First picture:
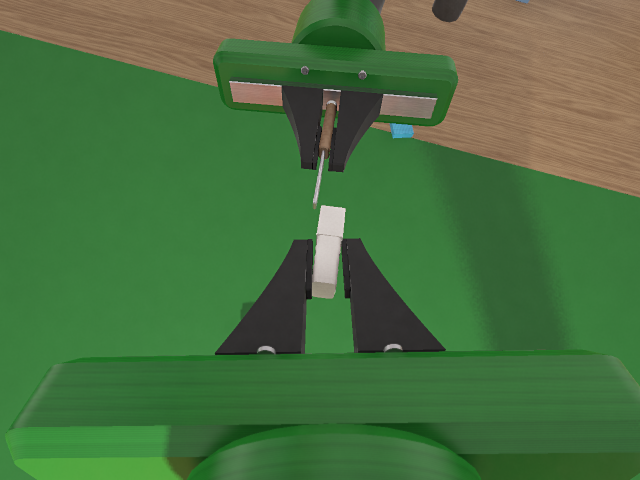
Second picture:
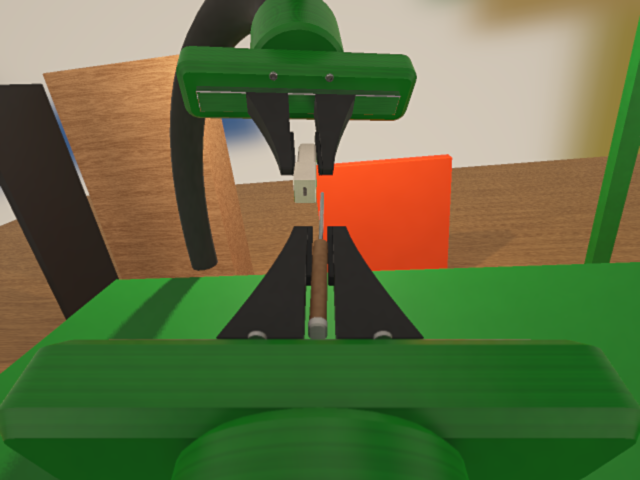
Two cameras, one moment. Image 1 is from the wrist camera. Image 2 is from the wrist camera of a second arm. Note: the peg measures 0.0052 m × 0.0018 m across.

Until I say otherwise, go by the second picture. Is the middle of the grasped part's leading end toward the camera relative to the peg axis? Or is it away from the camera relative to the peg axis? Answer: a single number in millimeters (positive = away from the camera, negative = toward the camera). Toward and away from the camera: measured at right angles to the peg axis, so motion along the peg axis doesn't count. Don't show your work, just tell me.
1.3
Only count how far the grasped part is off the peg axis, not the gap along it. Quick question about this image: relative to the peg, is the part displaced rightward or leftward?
It's displaced leftward.
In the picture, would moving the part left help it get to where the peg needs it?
No
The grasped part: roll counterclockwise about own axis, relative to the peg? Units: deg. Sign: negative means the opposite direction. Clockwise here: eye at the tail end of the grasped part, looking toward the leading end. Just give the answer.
-1
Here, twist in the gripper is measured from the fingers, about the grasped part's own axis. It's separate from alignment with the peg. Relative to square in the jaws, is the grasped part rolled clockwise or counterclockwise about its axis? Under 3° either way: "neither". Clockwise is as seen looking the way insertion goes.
clockwise
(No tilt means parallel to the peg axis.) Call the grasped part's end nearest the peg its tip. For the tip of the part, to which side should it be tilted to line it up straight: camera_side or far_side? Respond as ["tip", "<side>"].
["tip", "camera_side"]
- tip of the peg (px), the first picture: (314, 206)
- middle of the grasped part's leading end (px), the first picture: (332, 216)
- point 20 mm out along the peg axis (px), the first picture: (308, 240)
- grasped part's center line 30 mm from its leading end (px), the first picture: (325, 270)
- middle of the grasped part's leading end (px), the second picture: (304, 191)
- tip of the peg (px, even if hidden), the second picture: (322, 195)
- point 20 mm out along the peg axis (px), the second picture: (323, 175)
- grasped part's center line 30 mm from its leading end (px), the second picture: (307, 161)
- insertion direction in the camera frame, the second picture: [-0.02, 0.65, -0.76]
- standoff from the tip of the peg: 4.6 mm
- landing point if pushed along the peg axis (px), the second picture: (304, 196)
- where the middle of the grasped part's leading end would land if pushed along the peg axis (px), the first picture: (333, 209)
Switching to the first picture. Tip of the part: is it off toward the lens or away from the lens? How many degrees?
Away from the lens, 2°
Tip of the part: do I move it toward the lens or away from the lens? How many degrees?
Toward the lens, 2°
